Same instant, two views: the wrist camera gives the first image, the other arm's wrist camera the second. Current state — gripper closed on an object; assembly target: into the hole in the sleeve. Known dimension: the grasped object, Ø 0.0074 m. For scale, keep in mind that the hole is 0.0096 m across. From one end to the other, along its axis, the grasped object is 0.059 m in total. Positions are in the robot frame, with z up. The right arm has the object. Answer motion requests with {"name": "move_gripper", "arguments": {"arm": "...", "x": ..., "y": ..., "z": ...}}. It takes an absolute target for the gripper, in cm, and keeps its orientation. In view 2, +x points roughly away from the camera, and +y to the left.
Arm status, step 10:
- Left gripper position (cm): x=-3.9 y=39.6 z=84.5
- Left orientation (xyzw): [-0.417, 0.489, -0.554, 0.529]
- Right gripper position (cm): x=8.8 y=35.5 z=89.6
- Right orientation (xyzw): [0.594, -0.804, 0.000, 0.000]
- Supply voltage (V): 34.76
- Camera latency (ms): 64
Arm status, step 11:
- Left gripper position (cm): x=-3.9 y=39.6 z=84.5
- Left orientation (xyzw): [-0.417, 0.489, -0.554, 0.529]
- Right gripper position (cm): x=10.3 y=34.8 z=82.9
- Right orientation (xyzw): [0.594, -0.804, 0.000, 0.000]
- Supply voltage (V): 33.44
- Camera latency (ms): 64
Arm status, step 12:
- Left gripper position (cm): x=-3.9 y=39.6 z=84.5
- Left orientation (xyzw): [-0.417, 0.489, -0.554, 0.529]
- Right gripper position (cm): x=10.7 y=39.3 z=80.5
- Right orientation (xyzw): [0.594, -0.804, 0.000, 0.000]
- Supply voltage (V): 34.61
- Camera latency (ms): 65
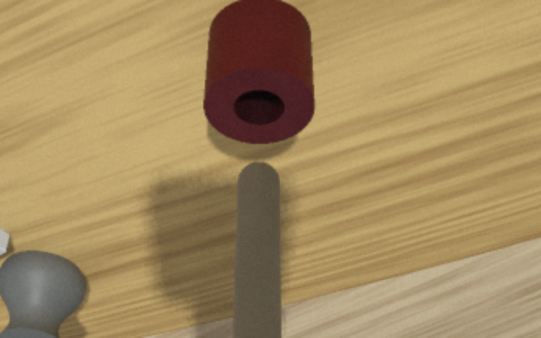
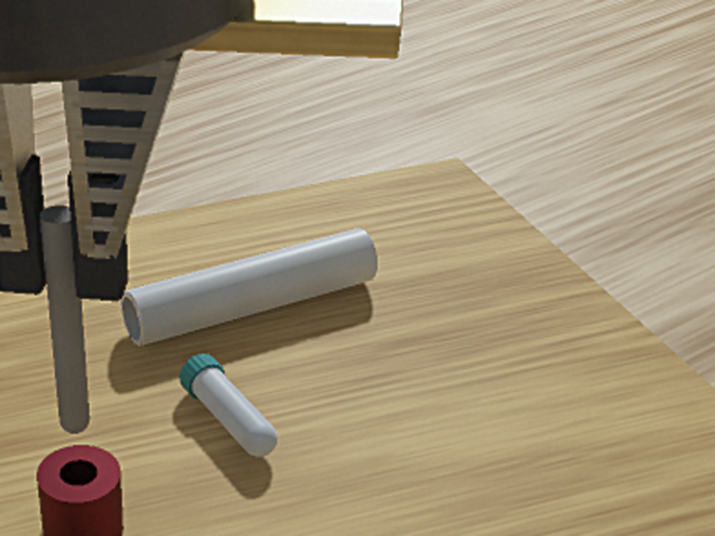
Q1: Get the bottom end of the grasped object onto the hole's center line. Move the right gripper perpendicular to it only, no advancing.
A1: {"name": "move_gripper", "arguments": {"arm": "right", "x": 10.7, "y": 39.3, "z": 80.5}}

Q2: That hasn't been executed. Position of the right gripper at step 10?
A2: x=8.8 y=35.5 z=89.6

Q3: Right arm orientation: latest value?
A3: [0.594, -0.804, 0.000, 0.000]

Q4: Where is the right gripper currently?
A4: x=10.7 y=39.3 z=80.5
